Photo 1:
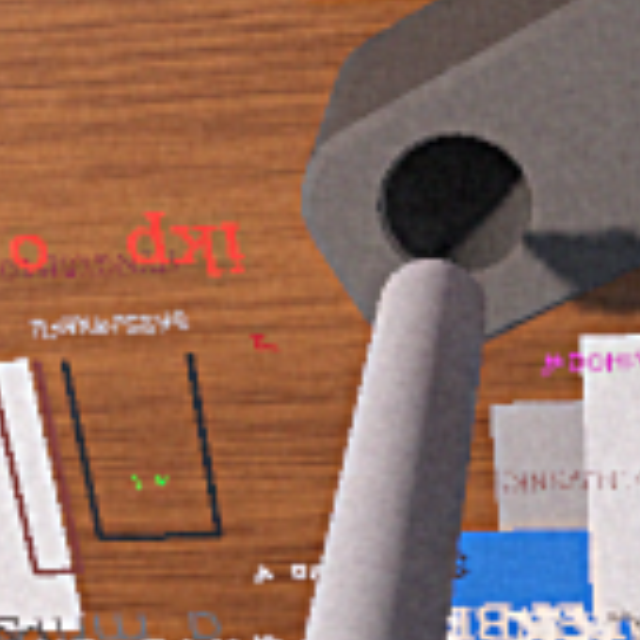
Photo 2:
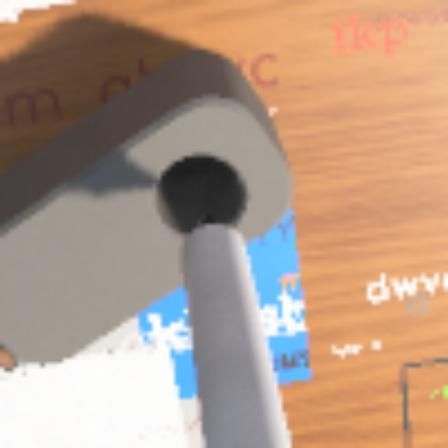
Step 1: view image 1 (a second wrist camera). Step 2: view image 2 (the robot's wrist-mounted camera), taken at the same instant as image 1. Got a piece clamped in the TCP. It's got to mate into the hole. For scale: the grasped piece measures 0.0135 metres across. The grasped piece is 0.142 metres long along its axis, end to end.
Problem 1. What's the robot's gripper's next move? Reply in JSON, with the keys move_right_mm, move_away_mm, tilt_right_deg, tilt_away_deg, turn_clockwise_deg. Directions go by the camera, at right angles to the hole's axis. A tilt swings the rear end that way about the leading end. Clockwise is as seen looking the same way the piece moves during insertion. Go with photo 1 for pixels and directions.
{"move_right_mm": 1.0, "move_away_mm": -0.5, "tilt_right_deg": 0, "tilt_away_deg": 0, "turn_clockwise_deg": 0}
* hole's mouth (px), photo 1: (458, 208)
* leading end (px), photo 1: (444, 247)
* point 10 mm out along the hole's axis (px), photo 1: (453, 238)
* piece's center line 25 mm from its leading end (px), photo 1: (429, 333)
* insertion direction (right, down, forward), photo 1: [0.12, -0.55, 0.83]
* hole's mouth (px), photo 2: (199, 198)
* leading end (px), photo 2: (207, 218)
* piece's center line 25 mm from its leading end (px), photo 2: (216, 268)
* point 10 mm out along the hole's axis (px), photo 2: (202, 215)
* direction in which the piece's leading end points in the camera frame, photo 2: [-0.12, -0.54, 0.83]
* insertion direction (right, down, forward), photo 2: [-0.12, -0.54, 0.83]
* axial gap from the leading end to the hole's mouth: 12 mm
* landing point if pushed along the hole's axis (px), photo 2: (203, 196)
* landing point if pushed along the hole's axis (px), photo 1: (450, 210)

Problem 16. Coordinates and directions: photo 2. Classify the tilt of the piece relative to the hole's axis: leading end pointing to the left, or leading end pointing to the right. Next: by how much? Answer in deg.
left, 0.1°
